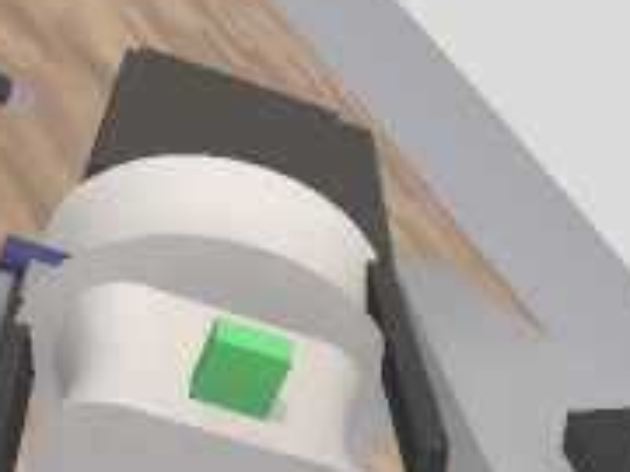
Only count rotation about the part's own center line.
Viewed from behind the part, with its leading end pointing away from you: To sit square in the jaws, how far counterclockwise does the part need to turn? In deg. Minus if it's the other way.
+20

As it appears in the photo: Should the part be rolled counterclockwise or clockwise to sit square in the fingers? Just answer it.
Counterclockwise
